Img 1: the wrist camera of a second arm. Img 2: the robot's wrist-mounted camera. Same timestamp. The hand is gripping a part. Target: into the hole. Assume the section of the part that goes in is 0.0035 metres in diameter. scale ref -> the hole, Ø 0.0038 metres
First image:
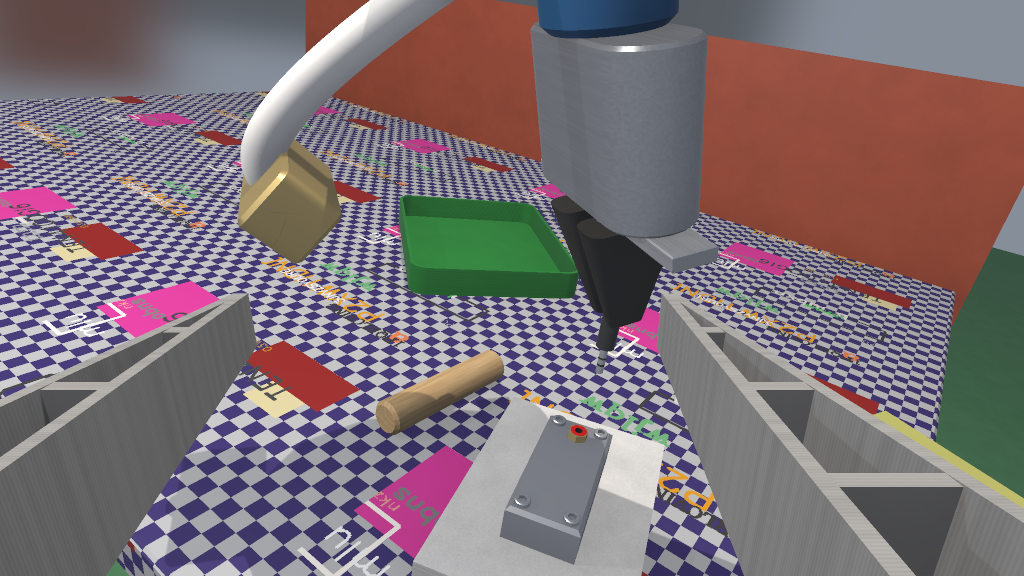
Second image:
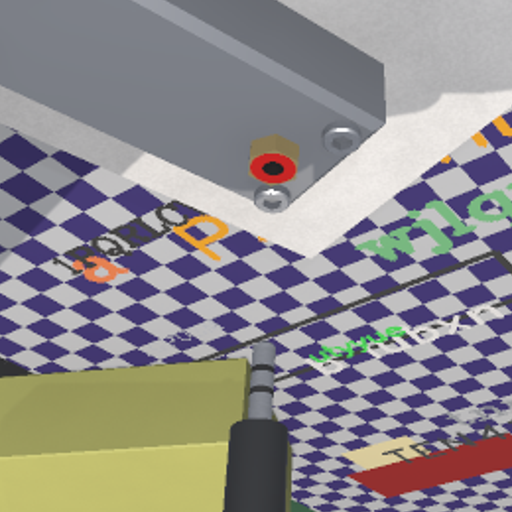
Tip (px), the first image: (598, 372)
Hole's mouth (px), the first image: (578, 430)
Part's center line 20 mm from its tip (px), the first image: (607, 334)
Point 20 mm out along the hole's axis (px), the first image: (586, 396)
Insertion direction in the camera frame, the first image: [-0.14, 0.89, 0.43]
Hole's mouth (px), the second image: (273, 168)
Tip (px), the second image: (264, 344)
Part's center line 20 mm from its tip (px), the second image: (256, 471)
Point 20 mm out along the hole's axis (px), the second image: (267, 263)
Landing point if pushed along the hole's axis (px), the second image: (274, 181)
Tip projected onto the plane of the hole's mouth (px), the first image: (585, 429)
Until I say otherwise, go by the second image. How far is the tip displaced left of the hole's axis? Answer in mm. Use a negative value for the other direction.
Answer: -0.4
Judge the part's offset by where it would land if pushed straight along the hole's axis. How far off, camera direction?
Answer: 3.4 mm too far from the camera.
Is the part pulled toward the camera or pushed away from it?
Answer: pushed
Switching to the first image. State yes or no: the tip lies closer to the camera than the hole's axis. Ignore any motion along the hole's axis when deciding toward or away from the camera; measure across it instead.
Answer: No
